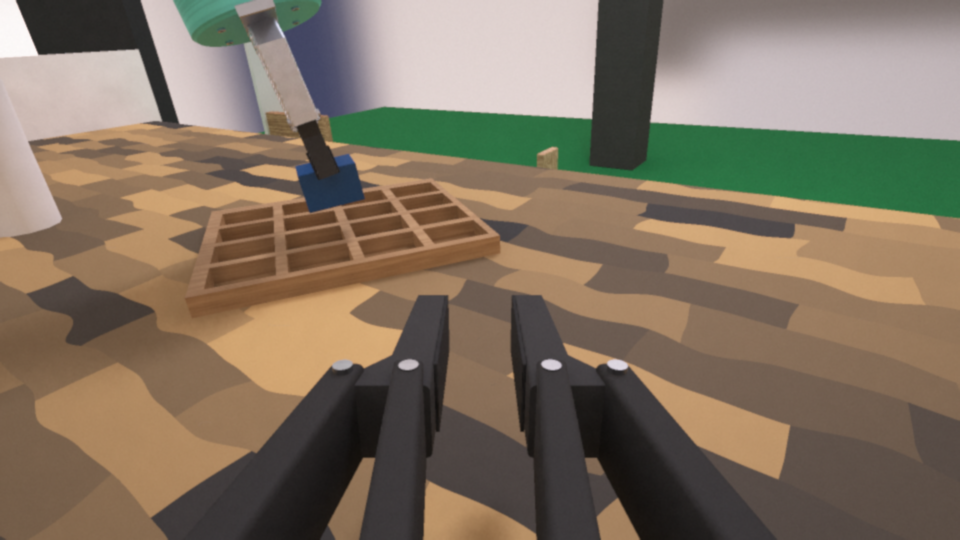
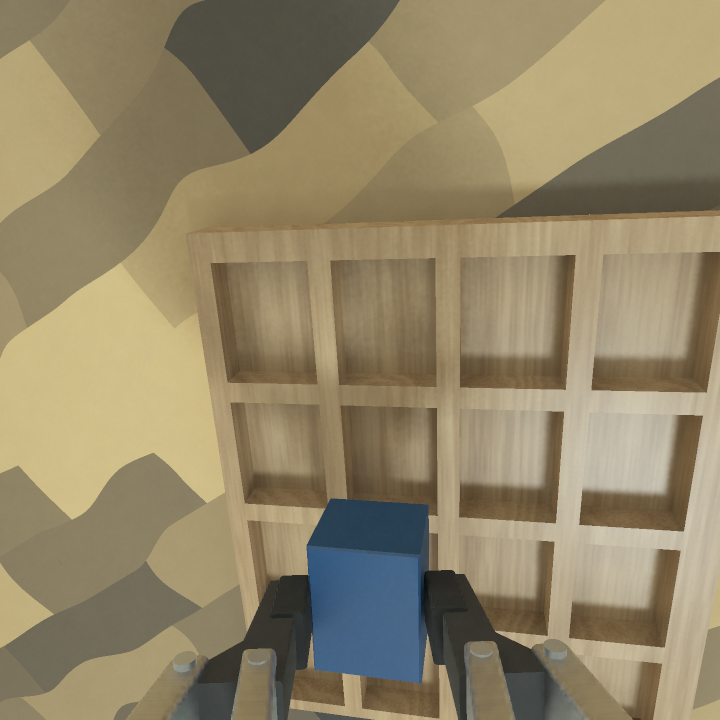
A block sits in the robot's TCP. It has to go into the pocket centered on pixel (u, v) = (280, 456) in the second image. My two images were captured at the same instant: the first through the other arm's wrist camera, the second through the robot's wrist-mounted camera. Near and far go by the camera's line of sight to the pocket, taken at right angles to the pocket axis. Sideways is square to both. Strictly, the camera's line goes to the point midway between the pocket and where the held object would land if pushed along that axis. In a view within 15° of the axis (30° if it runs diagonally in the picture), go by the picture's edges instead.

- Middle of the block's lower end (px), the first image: (335, 200)
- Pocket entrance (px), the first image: (319, 257)
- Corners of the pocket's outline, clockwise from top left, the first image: (286, 254), (347, 242), (353, 260), (288, 272)
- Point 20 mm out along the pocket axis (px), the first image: (313, 228)
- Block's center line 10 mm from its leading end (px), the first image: (331, 187)
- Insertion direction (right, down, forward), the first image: [0.05, 0.89, 0.45]
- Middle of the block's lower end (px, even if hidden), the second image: (380, 557)
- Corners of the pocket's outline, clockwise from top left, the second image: (230, 402), (319, 404), (328, 508), (244, 503)
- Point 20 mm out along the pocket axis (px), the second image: (259, 488)
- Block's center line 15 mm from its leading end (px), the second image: (372, 588)
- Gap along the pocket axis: 24.4 mm
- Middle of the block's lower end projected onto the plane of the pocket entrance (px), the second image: (391, 510)
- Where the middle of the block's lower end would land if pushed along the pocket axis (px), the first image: (341, 232)

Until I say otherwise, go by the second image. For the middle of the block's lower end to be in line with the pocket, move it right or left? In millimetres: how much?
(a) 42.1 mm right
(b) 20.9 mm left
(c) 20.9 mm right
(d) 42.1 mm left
d

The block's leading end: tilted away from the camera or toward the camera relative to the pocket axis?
Away

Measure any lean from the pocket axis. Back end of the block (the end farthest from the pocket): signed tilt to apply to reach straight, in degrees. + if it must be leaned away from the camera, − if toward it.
5°

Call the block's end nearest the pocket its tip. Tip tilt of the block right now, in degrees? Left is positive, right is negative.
-3°

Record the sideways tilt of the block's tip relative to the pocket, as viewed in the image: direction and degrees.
Right, 3°

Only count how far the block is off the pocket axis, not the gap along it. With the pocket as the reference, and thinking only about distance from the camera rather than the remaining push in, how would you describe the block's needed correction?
Closer to the camera

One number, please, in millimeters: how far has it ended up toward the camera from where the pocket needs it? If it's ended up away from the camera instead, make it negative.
-2.5 mm
